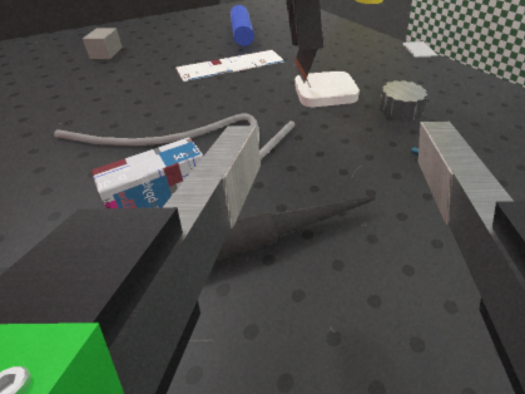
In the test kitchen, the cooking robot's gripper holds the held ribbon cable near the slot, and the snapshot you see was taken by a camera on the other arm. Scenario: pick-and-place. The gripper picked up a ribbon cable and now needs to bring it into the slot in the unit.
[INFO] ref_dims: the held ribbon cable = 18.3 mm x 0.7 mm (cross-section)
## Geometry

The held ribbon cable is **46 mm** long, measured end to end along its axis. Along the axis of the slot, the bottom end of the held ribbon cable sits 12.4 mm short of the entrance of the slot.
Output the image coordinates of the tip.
x=299, y=74
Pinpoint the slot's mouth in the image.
x=308, y=82
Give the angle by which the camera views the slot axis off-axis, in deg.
63
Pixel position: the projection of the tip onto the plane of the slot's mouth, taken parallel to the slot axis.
x=299, y=88
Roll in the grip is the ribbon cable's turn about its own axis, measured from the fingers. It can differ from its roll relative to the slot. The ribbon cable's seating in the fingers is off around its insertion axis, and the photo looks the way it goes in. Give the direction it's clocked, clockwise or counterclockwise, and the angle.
counterclockwise, 25°
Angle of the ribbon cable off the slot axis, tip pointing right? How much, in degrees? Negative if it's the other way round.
-12
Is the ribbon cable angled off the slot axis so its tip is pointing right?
No
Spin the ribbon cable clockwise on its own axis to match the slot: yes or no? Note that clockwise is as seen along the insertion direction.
Yes
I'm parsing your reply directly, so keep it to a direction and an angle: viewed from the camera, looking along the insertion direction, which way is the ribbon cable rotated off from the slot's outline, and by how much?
counterclockwise 19°
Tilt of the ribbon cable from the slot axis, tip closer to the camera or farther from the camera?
Farther
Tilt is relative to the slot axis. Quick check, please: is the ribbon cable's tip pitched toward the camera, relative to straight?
No
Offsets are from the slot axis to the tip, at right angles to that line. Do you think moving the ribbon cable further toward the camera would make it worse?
Yes
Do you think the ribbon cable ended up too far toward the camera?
Yes
